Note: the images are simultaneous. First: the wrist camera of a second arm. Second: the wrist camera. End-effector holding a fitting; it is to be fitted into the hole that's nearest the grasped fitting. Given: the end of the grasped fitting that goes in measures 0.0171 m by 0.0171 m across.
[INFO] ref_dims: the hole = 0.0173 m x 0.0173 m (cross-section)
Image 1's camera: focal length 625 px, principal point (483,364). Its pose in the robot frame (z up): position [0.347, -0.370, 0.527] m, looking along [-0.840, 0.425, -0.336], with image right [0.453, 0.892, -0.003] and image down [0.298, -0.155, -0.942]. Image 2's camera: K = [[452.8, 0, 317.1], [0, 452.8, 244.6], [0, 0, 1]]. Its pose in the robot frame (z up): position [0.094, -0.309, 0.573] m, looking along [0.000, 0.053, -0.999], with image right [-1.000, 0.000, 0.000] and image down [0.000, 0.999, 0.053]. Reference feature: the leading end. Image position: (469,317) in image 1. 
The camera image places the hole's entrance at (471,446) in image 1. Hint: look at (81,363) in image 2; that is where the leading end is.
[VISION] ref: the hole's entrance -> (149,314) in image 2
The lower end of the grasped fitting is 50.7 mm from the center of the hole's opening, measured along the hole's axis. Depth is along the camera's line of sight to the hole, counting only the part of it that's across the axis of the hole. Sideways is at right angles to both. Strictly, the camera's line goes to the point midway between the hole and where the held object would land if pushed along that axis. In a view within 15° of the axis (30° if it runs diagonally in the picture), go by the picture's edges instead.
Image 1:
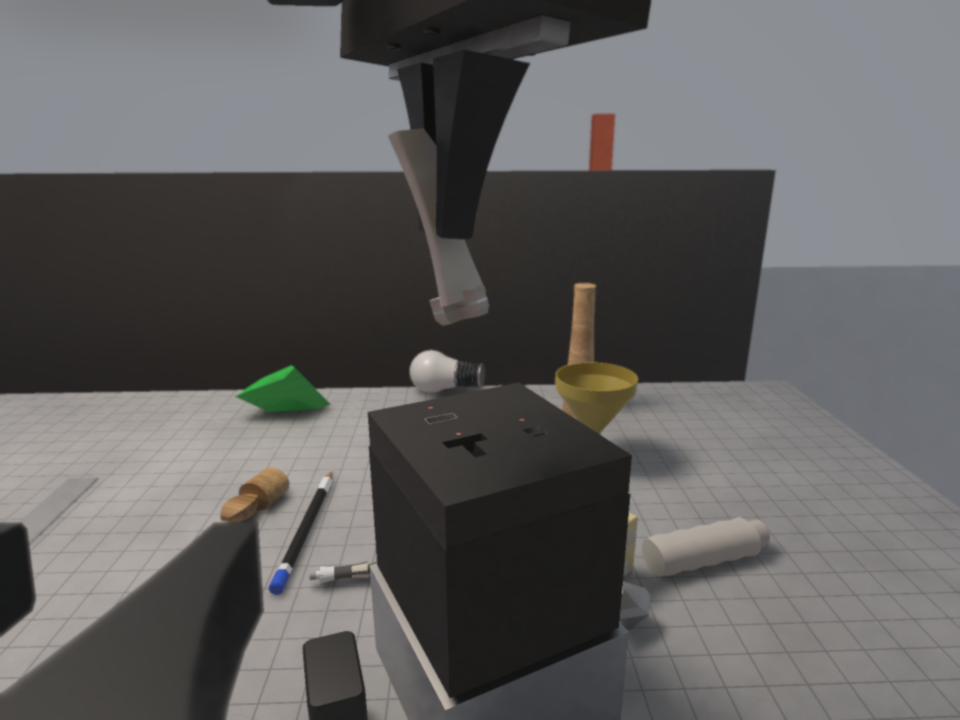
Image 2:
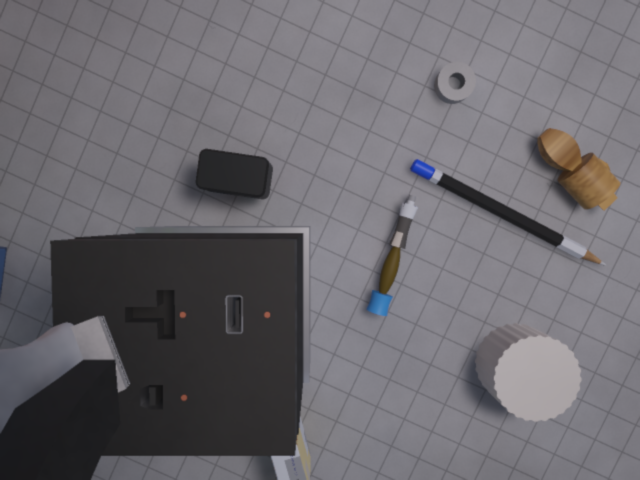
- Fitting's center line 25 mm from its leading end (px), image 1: (449,249)
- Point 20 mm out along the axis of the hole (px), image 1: (470,398)
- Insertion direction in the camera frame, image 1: [0.00, 0.94, 0.34]
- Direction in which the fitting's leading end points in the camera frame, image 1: [0.29, 0.94, 0.17]
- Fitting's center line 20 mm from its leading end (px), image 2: (57,376)
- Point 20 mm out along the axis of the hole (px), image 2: (125,328)
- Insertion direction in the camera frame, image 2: [0.00, -0.05, 1.00]
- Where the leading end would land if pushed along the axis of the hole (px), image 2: (157,317)
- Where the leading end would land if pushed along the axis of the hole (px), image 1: (471,443)

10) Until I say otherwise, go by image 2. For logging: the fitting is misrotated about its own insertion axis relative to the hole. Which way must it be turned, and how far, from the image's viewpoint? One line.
clockwise 21.2 degrees

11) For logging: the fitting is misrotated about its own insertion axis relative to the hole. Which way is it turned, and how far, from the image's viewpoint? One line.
counterclockwise 21.2 degrees

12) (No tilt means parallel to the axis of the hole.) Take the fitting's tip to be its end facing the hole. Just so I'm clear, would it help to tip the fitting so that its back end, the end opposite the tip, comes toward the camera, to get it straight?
No

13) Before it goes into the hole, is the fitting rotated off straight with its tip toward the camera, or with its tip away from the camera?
It's rotated with its tip away from the camera.

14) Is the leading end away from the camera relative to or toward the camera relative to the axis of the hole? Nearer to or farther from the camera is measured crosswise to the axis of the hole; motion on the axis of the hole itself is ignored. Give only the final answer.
Toward

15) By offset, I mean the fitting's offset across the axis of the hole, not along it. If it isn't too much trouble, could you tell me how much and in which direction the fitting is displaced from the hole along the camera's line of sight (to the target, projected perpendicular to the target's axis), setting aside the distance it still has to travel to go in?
1.6 mm toward the camera

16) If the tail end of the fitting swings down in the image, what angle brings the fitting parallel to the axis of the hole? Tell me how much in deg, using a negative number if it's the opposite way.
1.3

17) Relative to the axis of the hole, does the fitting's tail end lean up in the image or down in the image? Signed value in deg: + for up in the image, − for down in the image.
1.3
